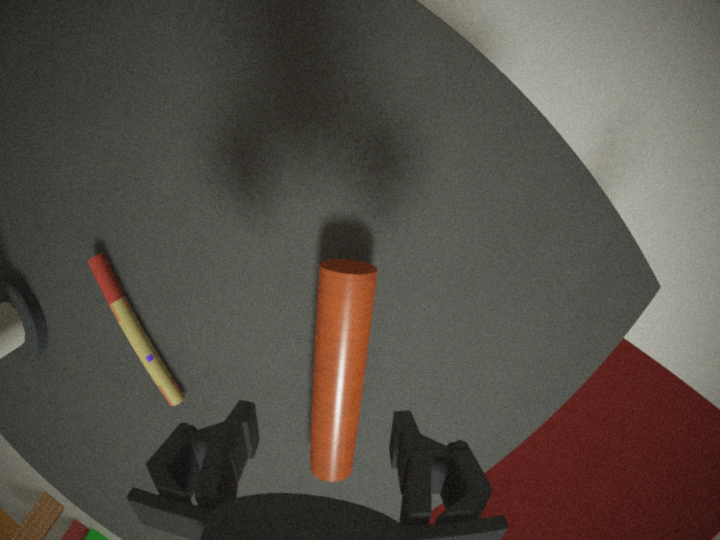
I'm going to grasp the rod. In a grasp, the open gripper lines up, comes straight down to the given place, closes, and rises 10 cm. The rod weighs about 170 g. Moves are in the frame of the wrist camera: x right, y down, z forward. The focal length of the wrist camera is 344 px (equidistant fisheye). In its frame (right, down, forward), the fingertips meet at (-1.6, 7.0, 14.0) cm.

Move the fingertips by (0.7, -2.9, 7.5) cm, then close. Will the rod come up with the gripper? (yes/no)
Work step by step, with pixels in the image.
Open fingertips: (298, 331) and (392, 336)
Their height above the table: 2.9 cm
Way in: clear.
The fingers overlap it by 0.8 cm from their tips.
They meet a corner or a slope.
That's too steep for friction to hold.
Answer: no
